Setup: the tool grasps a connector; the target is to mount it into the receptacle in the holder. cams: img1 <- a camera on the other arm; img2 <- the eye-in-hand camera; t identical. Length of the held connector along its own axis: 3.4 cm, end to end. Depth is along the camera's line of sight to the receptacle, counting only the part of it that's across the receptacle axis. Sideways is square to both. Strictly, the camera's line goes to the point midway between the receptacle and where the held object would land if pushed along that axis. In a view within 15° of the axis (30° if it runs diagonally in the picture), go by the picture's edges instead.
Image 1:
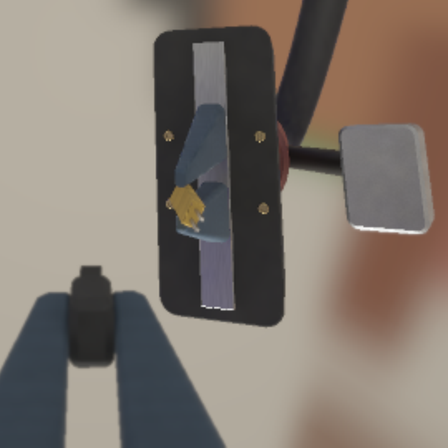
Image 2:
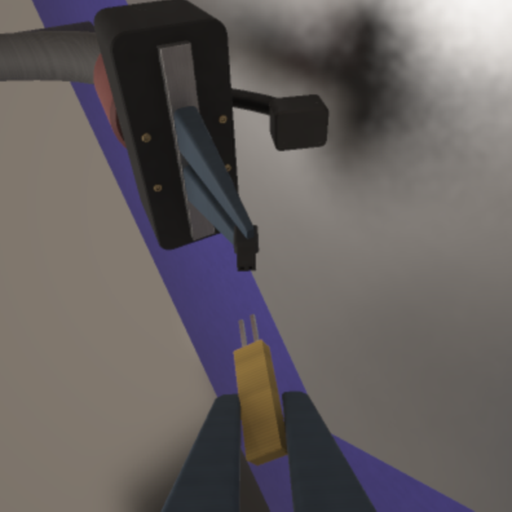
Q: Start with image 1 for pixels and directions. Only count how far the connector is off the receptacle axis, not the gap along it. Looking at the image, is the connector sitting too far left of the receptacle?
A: No
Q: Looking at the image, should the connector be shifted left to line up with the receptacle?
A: Yes
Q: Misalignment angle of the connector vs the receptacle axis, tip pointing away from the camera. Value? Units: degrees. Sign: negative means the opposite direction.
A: 6
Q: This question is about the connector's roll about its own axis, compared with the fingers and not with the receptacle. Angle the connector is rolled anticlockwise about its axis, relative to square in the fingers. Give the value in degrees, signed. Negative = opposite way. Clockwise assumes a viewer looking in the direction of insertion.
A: 26
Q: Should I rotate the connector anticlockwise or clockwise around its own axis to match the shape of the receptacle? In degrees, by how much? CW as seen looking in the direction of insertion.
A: Clockwise, 26°
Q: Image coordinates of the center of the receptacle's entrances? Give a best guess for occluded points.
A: [91, 284]
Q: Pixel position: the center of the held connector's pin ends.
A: [199, 224]
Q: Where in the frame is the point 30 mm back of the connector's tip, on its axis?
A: [181, 195]
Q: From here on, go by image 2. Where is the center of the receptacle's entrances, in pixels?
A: [246, 268]
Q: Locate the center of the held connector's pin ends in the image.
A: [246, 318]
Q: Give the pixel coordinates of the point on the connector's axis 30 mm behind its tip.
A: [265, 438]
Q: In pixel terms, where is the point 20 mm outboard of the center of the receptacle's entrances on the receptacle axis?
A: [247, 308]
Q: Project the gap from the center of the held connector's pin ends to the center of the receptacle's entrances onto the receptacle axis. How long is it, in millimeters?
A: 47.0 mm
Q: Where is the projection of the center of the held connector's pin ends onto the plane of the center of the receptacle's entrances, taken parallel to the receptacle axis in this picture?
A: [245, 206]
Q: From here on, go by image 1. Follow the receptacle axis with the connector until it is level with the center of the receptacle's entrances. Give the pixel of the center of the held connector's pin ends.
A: [248, 276]
